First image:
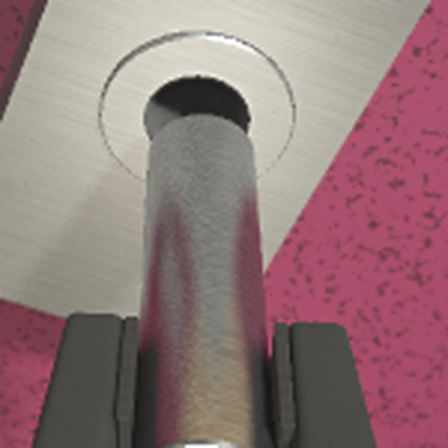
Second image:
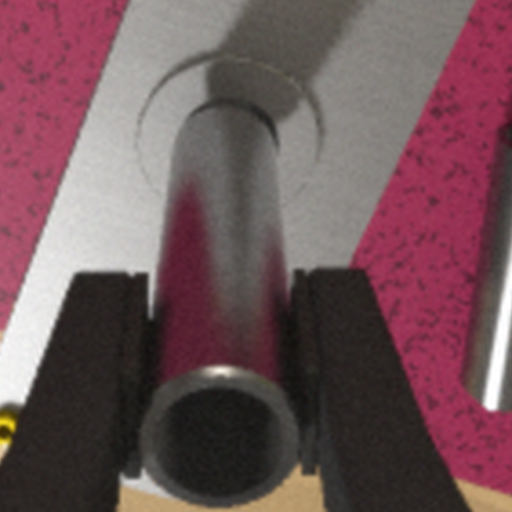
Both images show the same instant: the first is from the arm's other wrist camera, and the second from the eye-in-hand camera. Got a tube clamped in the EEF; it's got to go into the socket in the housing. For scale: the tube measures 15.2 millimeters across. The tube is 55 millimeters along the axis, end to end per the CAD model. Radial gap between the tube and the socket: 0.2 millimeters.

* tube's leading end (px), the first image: (201, 157)
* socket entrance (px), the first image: (196, 120)
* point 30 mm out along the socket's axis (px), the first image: (195, 259)
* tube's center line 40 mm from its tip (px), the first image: (203, 377)
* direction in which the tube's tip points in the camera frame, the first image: [0.05, -0.57, 0.82]
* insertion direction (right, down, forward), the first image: [0.06, -0.55, 0.83]
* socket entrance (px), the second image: (228, 143)
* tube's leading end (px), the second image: (223, 154)
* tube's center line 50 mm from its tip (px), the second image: (219, 402)
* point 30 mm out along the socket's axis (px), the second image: (230, 260)
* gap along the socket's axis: 6.7 mm
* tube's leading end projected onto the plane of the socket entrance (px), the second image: (223, 133)
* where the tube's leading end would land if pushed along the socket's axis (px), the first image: (201, 130)
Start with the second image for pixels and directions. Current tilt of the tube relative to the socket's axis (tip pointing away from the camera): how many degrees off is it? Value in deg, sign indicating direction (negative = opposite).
1
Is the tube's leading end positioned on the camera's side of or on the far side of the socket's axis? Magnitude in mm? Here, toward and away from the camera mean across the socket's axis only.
camera's side, 1.8 mm
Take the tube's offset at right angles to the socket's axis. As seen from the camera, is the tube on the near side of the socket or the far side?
near
